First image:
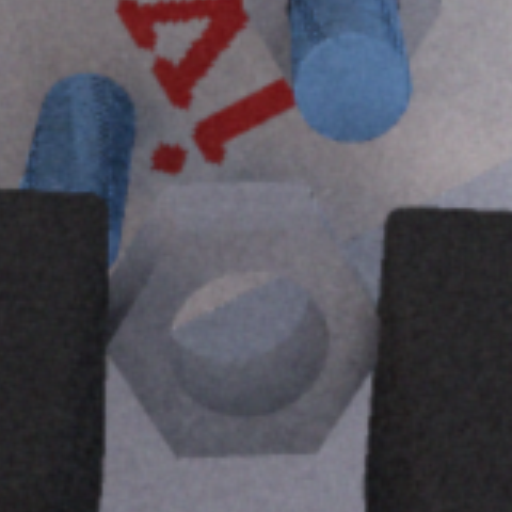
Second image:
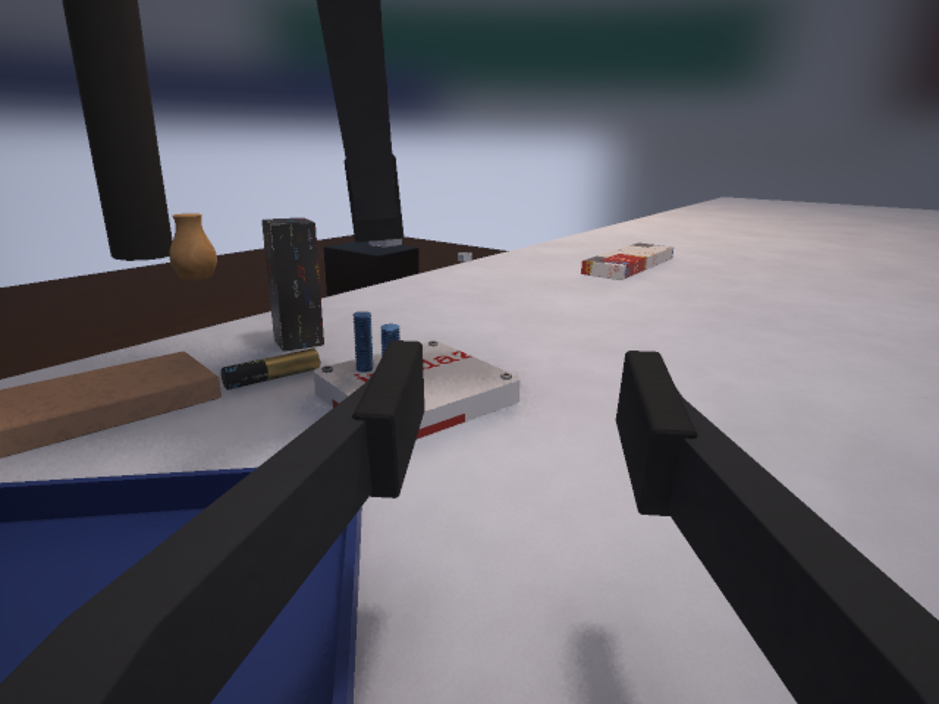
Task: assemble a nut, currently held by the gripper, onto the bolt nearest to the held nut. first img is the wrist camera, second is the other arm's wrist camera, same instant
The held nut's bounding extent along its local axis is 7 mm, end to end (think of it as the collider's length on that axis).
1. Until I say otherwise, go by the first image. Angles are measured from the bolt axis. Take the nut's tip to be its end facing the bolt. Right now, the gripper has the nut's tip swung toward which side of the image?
Left

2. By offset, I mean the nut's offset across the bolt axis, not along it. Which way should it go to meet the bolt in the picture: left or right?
Right
